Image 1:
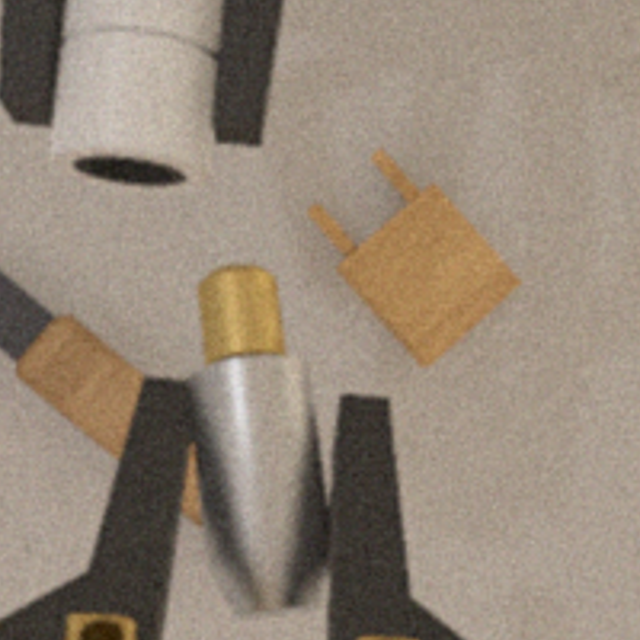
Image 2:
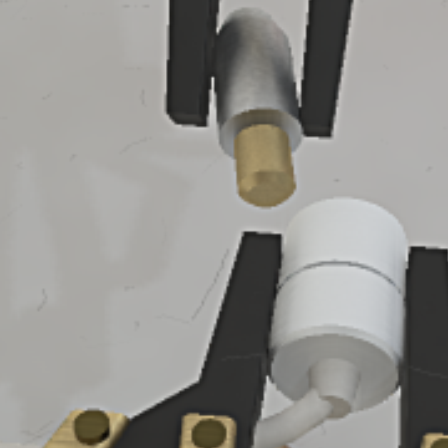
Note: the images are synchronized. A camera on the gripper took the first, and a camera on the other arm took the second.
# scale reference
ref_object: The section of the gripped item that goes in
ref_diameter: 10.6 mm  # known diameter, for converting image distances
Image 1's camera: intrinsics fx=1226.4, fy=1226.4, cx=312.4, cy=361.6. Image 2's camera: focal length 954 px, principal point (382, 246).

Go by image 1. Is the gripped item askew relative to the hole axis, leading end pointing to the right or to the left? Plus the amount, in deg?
Left, 11 degrees
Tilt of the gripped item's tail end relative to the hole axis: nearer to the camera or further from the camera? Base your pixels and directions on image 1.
Nearer
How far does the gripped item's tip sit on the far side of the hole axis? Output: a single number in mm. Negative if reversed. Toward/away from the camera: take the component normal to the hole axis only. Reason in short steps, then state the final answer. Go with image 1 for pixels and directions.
Image 1: leading end at (235, 273), hole at (129, 171)
Image 2: leading end at (267, 195), hole at (346, 242)
Let g be the gap along the axis, d the offset away from image 1's camera, and s the offset to the right in image 1
s ≈ 15.1 mm
In image 1 it looks 11.5 mm out along the axis: 0.97 g + 0.24 d - 0.01 s = 11.5
In image 2 it looks 7.2 mm out along the axis: 0.7 g - 0.72 d - 0.06 s = 7.2
Solving: g = 11.9 mm, d = 0.3 mm
So: 0.3
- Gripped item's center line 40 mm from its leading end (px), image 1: (273, 576)
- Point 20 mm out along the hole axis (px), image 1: (114, 321)
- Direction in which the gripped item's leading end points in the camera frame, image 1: [-0.13, -0.95, 0.28]
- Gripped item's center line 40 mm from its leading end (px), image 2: (250, 41)
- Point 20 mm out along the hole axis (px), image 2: (352, 168)
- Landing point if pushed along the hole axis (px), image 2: (259, 240)
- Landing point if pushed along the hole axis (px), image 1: (243, 185)
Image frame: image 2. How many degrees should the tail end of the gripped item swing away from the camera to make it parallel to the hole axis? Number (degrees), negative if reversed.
10
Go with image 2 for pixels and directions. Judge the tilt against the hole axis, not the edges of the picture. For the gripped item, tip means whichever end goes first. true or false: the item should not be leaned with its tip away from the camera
true
